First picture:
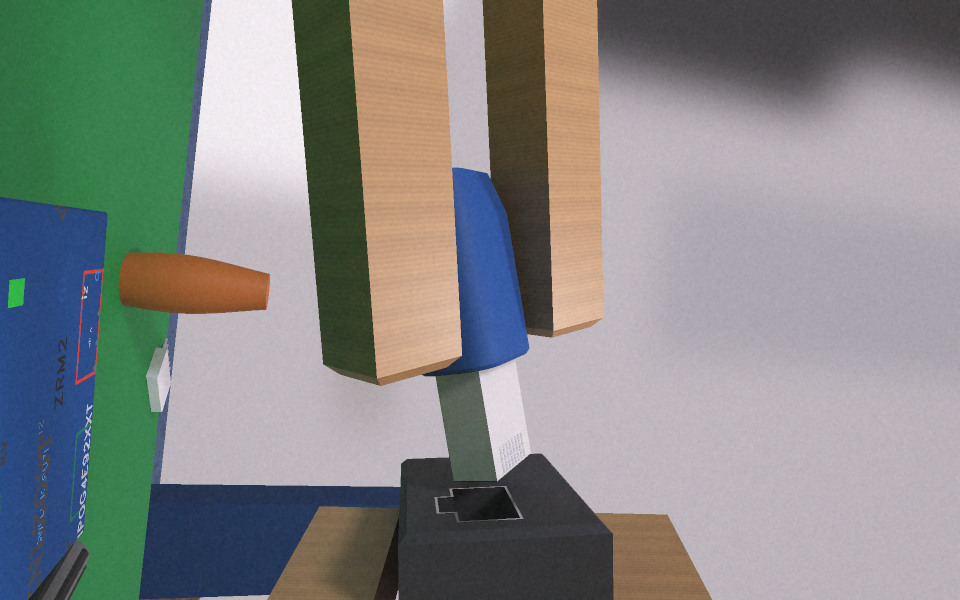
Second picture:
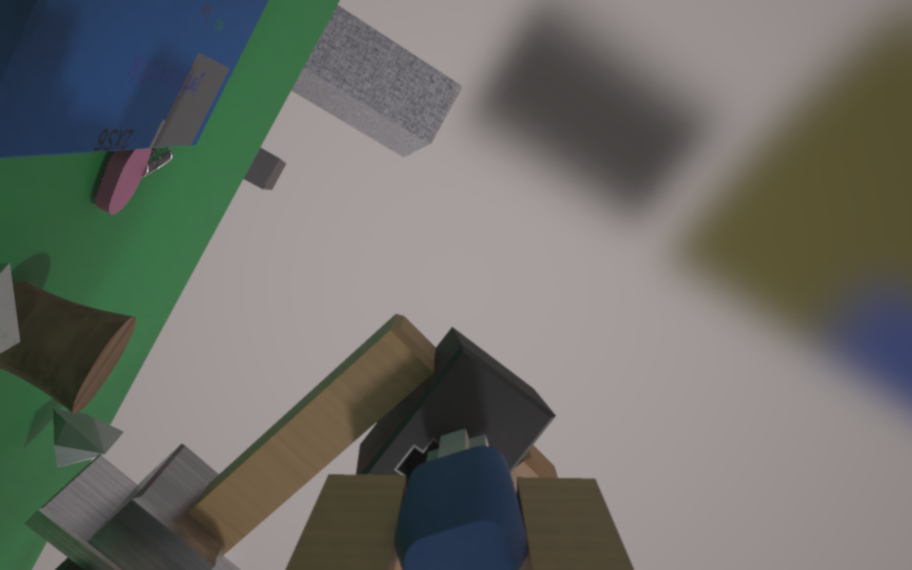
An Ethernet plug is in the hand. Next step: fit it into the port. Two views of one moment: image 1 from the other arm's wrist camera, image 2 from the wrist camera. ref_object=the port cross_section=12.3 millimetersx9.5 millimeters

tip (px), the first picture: [494, 467]
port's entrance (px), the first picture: [483, 503]
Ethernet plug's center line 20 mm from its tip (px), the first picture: [470, 328]
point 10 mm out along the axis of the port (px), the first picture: [482, 425]
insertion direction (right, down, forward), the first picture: [0.01, 1.00, 0.00]
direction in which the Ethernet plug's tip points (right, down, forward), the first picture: [0.17, 0.99, 0.02]
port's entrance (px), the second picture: [428, 474]
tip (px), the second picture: [461, 458]
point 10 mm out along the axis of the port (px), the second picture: [432, 498]
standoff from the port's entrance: 2.5 mm
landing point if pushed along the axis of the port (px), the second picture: [460, 453]
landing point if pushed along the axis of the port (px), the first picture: [494, 485]
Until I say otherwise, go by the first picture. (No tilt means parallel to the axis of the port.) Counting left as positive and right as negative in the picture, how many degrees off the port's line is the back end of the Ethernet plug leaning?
9°
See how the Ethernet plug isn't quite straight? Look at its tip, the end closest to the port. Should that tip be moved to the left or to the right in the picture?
Left
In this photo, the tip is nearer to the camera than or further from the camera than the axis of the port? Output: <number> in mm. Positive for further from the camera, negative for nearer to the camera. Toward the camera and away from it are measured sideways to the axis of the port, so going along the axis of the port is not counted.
+7.3
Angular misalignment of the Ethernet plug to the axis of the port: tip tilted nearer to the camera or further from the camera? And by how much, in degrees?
1° further
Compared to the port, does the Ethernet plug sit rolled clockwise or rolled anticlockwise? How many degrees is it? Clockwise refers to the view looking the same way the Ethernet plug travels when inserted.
34° clockwise
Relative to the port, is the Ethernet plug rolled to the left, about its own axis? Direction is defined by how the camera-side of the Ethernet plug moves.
yes
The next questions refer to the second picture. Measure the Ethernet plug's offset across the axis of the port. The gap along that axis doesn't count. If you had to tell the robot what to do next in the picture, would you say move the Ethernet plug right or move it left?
I'd say move it left.
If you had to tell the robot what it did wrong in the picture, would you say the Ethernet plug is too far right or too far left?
I'd say it's too far right.
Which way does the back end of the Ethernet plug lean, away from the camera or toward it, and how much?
Toward the camera, 7 degrees.
